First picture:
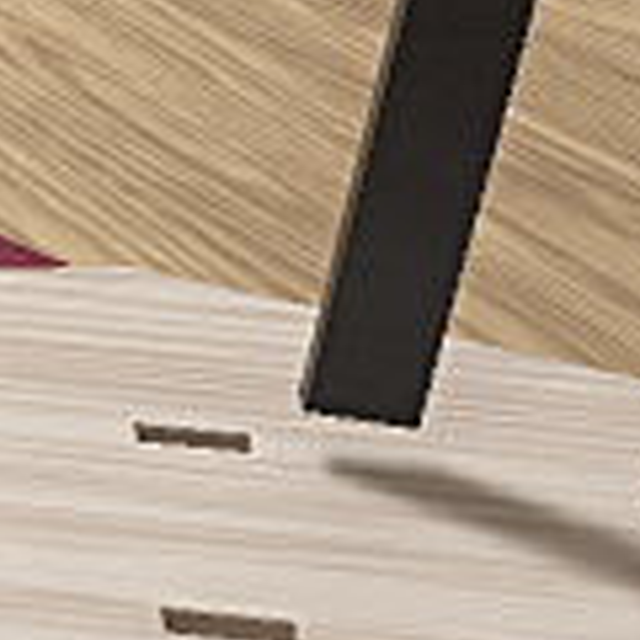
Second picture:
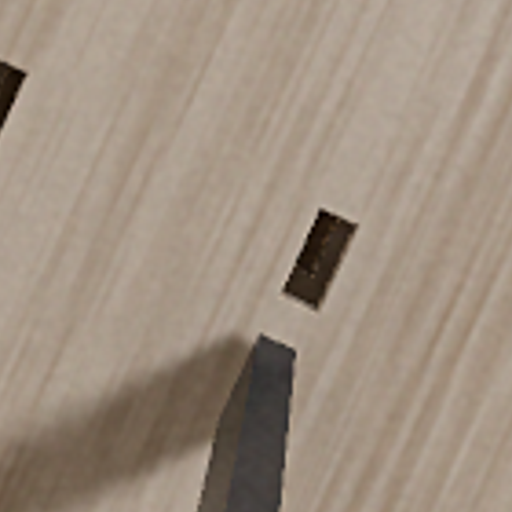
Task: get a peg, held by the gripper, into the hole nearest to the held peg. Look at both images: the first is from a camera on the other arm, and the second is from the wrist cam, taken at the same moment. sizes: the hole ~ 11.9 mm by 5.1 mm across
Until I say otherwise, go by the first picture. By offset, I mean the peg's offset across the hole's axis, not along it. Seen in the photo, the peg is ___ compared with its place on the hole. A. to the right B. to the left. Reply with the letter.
A
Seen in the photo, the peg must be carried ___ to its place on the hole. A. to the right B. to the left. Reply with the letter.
B
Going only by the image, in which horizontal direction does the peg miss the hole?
Rightward
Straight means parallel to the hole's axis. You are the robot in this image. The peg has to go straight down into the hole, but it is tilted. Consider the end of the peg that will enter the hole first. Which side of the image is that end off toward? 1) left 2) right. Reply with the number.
1
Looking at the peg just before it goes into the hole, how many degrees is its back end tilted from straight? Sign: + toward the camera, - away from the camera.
+2°
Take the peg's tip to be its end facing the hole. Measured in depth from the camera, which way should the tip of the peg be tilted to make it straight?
Toward the camera
